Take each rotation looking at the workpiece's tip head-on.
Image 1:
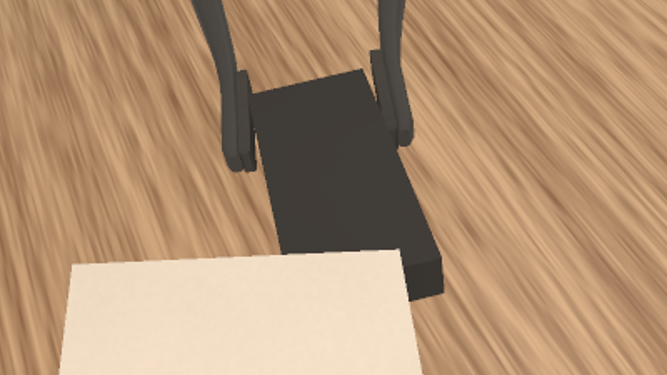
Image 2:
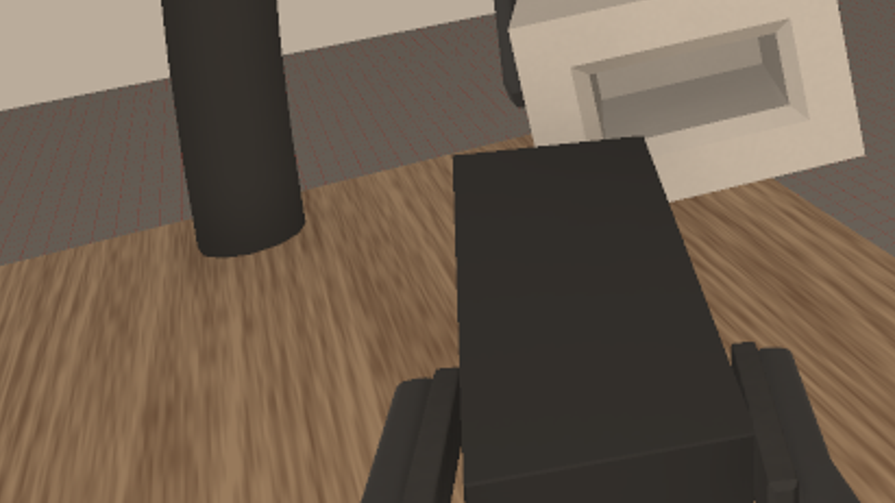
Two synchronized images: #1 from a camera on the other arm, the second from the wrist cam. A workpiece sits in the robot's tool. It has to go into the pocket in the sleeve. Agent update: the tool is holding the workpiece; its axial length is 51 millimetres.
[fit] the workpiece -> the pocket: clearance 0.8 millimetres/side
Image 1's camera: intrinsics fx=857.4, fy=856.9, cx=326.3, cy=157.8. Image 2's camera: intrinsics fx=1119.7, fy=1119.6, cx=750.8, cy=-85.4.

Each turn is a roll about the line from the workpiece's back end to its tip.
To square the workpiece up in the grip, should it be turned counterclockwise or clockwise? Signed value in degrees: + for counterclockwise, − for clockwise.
-1
